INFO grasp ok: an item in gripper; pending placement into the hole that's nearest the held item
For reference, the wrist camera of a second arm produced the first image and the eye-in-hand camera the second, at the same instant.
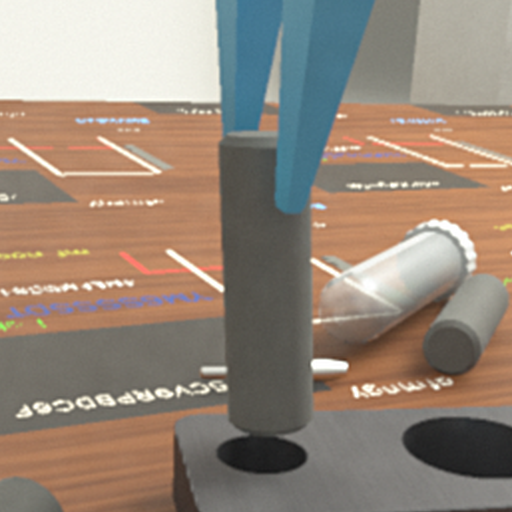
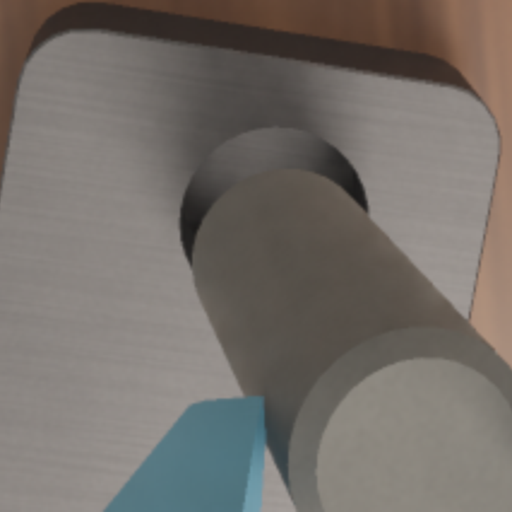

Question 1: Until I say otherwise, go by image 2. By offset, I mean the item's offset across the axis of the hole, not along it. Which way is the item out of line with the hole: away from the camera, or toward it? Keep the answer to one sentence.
It is out of line away from the camera.
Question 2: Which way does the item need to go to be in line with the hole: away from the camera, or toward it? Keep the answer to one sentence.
It needs to go toward the camera.
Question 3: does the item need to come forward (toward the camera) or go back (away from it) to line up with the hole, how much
forward, 1.9 mm
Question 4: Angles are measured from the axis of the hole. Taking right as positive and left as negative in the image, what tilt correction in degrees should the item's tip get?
6.3°
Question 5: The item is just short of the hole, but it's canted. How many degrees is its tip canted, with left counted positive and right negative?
+6.3°
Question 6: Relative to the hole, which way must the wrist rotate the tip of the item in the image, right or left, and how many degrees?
Right, 6.3 degrees
